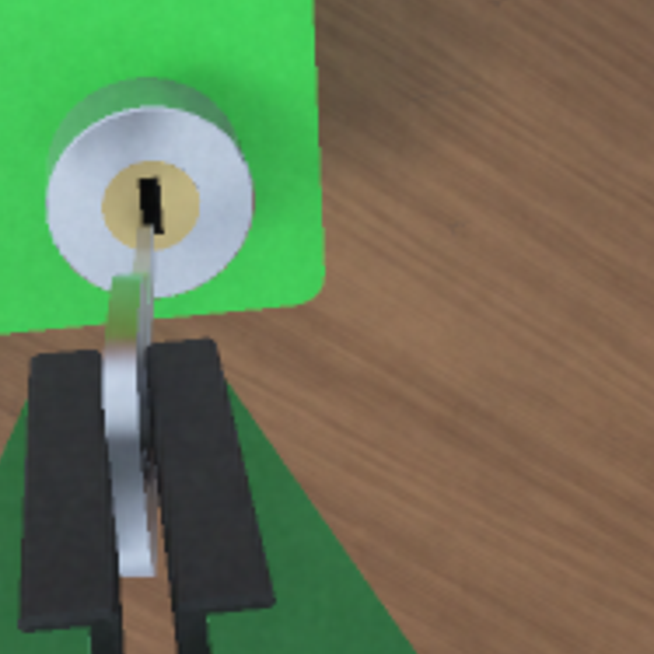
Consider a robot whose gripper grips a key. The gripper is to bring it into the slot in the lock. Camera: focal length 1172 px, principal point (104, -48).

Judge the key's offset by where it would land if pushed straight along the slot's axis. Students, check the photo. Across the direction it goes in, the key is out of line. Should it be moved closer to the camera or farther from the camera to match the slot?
Closer
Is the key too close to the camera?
No.
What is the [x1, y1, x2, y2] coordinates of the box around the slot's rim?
[138, 176, 163, 235]
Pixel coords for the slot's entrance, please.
(151, 206)
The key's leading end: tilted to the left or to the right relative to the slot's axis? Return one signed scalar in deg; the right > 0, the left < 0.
+5.6
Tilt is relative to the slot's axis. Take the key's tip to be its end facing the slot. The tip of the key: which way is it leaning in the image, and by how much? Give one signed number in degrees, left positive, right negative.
-5.6°
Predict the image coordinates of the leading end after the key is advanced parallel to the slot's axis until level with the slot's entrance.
(144, 227)
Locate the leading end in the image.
(145, 234)
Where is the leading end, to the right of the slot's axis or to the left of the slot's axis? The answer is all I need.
left
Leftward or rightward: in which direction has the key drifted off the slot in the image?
Leftward
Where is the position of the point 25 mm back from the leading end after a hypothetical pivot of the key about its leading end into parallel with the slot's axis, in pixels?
(160, 332)
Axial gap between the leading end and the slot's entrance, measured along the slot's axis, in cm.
0.20 cm
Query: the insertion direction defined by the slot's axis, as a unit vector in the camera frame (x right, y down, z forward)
[-0.04, -0.24, 0.97]
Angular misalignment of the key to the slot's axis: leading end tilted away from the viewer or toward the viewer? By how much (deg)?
away, 2.3°
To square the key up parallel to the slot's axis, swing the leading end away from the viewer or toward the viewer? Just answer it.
toward
